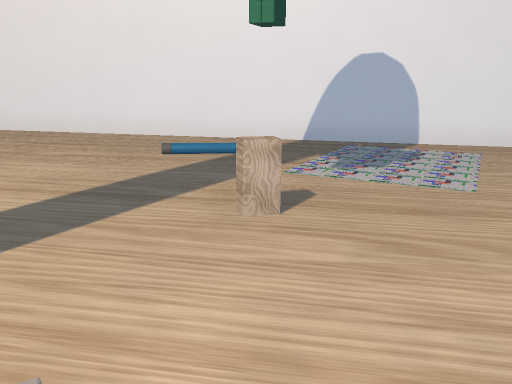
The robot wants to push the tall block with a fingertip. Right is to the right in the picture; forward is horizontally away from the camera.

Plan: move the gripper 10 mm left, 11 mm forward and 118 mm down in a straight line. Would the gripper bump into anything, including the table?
No
